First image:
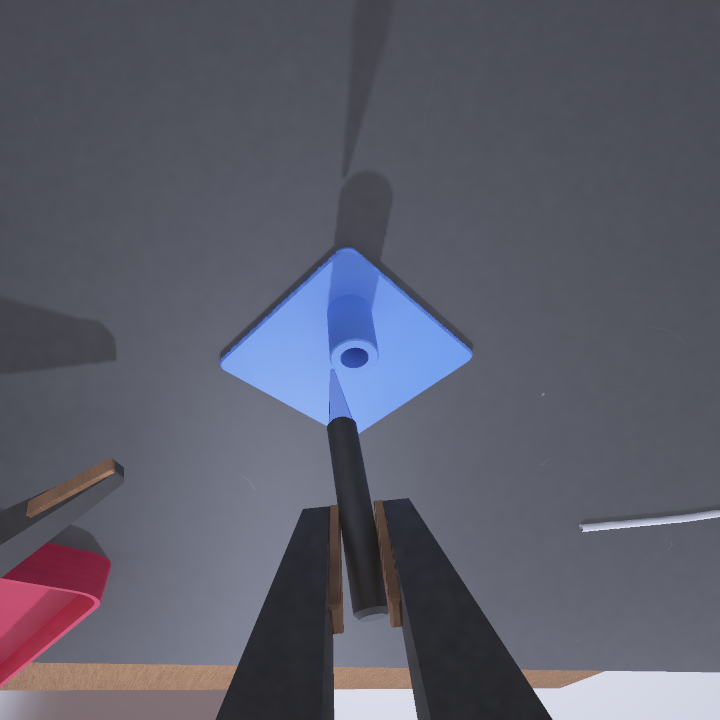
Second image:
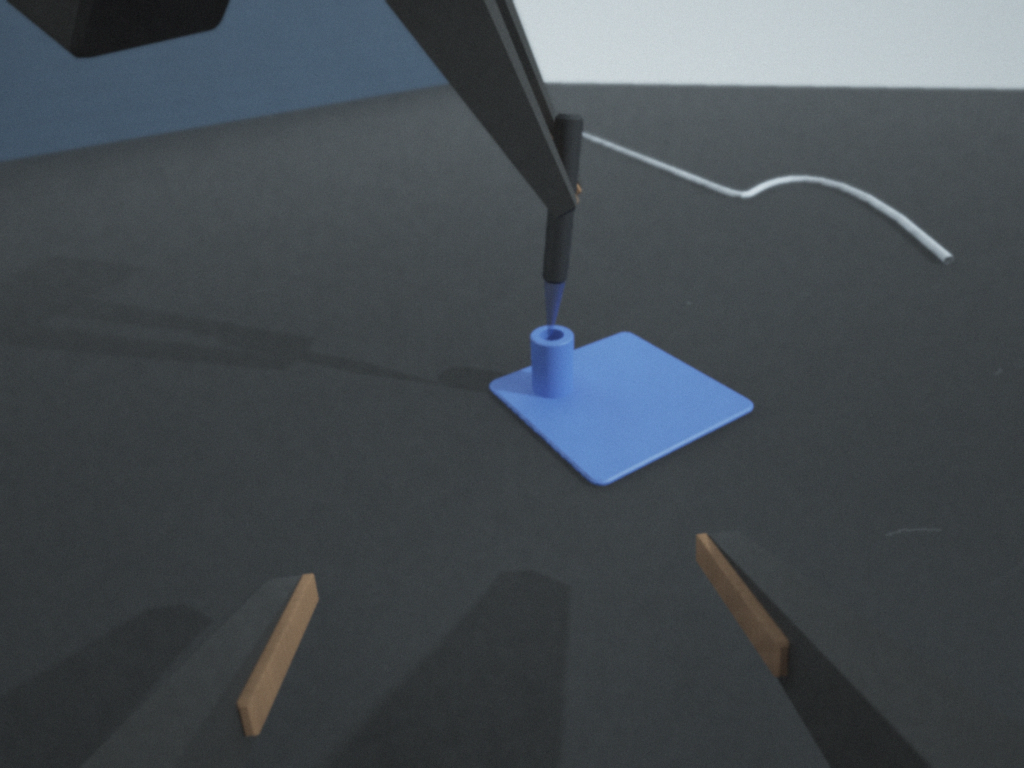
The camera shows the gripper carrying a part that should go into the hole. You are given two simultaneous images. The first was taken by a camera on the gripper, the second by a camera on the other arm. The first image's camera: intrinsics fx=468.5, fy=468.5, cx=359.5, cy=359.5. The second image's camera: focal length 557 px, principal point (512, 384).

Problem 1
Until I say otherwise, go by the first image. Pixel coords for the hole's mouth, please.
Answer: (354, 358)

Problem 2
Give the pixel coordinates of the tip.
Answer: (332, 369)

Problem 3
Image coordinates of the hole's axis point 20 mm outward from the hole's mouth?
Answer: (361, 415)

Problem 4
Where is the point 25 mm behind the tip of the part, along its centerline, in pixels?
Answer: (345, 451)

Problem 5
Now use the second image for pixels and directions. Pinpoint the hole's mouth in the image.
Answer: (551, 334)

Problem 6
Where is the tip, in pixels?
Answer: (549, 334)

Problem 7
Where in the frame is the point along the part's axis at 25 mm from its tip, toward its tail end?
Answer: (557, 253)

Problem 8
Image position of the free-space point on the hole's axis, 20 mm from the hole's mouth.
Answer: (550, 274)

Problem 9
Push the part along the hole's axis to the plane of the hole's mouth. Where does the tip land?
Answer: (550, 344)

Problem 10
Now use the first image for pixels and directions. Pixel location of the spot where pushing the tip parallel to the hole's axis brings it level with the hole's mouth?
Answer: (331, 360)

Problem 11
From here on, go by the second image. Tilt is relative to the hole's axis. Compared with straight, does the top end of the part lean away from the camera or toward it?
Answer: away

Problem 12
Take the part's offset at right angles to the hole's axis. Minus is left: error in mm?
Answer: -0.6 mm

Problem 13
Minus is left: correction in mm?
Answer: 0.6 mm

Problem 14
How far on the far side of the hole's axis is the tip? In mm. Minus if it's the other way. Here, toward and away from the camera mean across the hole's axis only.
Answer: -6.2

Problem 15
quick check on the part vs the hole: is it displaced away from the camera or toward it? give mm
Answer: toward the camera, 6.2 mm

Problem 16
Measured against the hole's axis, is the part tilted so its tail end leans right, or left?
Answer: Right

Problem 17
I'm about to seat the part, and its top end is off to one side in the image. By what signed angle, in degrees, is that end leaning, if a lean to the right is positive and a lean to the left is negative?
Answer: 6°
